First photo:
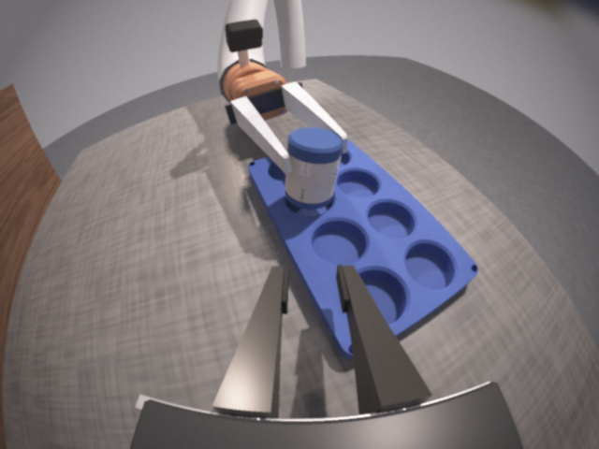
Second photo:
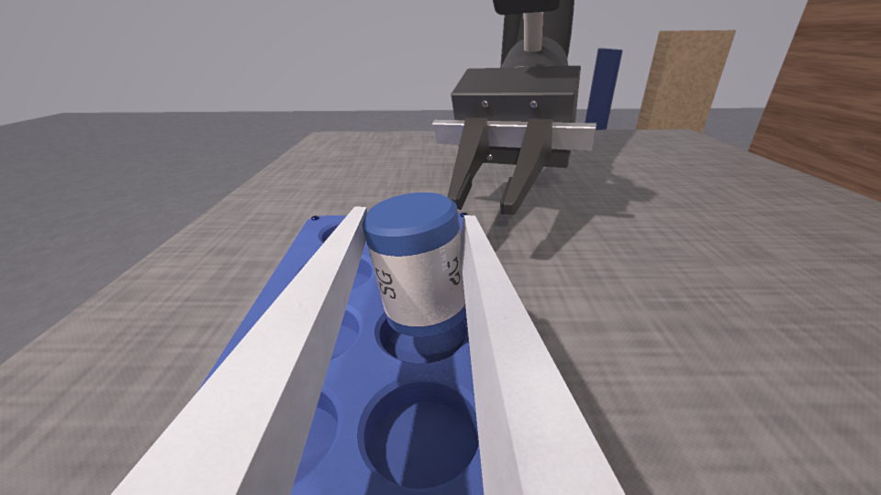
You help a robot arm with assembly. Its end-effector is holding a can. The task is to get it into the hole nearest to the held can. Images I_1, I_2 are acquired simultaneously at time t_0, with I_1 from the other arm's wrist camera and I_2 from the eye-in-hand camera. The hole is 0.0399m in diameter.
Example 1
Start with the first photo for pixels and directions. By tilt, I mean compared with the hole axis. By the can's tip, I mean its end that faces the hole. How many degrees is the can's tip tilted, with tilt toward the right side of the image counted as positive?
-7°

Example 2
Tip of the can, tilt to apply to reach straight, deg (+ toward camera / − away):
-3°

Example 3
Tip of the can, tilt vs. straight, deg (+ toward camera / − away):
3°

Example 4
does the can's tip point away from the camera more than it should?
no

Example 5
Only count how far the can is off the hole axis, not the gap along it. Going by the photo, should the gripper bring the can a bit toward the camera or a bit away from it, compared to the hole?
A bit away from the camera, 4.5 mm.

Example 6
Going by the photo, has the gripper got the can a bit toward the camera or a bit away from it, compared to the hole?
A bit toward the camera, 4.5 mm.

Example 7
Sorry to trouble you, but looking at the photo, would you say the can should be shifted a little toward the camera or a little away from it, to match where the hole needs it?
away

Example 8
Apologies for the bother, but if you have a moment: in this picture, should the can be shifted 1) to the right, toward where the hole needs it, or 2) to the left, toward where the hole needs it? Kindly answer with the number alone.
1

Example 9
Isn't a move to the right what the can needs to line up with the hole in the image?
Yes

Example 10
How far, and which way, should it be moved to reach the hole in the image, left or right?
0.8 mm right
